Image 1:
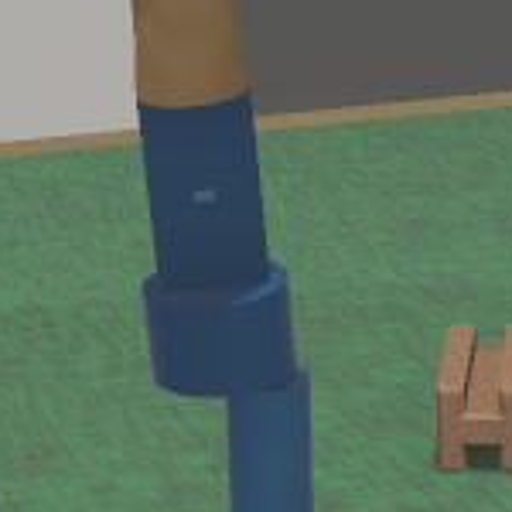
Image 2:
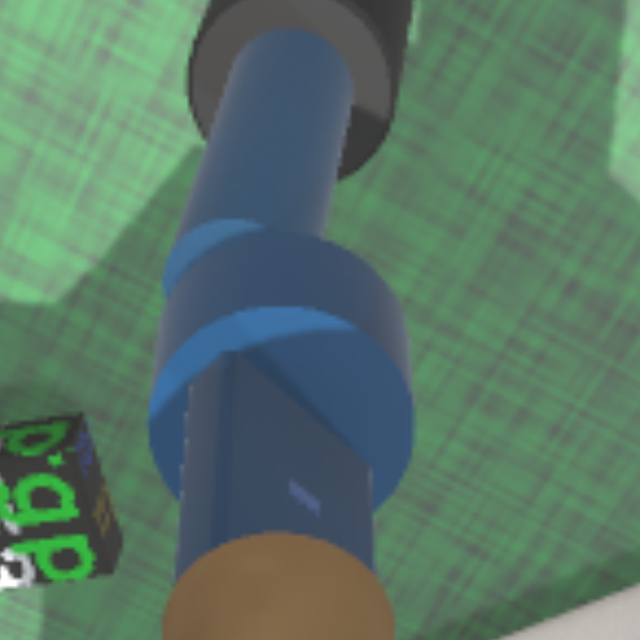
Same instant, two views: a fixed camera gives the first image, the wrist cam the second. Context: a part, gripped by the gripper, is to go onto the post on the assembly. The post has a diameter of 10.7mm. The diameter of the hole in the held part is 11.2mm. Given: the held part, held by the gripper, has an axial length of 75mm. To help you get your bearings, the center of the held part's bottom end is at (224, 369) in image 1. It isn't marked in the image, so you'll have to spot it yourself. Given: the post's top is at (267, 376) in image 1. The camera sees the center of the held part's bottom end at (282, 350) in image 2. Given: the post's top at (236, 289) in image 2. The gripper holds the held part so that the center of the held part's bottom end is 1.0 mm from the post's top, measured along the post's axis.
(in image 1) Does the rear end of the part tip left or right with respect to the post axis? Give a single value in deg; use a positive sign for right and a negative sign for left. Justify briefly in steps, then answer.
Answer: Leading end at (224, 369)
30 mm back along its center line: (199, 142)
If it were straight, that would be at (216, 136)
The difference has a component of 17.1 px left
At about 8.18 px/mm, that's 17.1 / 8.18 = 2.1 mm
Its rear end leans asin(2.1 / 30) = 4° that way, so its leading end points right
So: -4
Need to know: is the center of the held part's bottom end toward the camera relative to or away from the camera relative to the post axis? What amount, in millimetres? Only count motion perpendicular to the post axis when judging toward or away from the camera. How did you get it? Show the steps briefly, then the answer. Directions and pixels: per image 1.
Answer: Image 1: leading end at (224, 369), post at (267, 376)
Image 2: leading end at (282, 350), post at (236, 289)
Let g be the gap along the axis, d the offset away from image 1's camera, and s the offset to the right in image 1
s ≈ -5.3 mm
In image 1 it looks 1.1 mm out along the axis: 0.95 g + 0.32 d = 1.1
In image 2 it looks 3.2 mm out along the axis: 0.45 g + 0.79 d - 0.42 s = 3.2
Solving: g = 0.9 mm, d = 0.7 mm
So: Away, 0.7 mm
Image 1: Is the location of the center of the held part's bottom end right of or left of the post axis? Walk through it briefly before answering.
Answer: Leading end at (224, 369), post at (267, 376)
Gap along the axis ≈ 1.0 mm
Pushed straight on, it lands at (225, 376)
Its miss has a component of 42.6 px left
Scale that way ≈ 7.97 px/mm
Offset = 42.6 / 7.97 = 5.3 mm
So: Left
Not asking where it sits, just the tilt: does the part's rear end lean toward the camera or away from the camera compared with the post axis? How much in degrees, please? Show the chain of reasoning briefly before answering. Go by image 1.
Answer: Leading end at (224, 369)
30 mm back along its center line: (199, 142)
If it were straight, that would be at (216, 136)
The difference has a component of 3.9 px toward the camera
At about 1.84 px/mm, that's 3.9 / 1.84 = 2.1 mm
Its rear end leans asin(2.1 / 30) = 4° that way, so its leading end points away from the camera
So: Toward, 4°
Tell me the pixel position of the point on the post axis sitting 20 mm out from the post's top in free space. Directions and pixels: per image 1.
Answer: (262, 222)
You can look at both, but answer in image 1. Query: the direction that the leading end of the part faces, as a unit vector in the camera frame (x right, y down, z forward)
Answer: [0.11, 0.94, 0.31]
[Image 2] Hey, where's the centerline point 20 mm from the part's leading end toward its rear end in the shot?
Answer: (280, 491)
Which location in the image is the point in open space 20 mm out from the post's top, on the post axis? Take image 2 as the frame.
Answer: (198, 425)
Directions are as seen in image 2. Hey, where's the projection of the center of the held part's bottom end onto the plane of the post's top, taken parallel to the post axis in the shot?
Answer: (284, 344)
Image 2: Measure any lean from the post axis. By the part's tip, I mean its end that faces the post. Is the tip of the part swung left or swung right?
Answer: It's swung left.
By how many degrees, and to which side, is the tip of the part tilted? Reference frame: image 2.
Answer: 5° to the left
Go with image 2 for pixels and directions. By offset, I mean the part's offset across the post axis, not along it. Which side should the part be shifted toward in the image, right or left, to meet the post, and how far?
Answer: Left, 4.3 mm
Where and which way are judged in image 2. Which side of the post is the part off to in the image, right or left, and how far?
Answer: Right, 4.3 mm
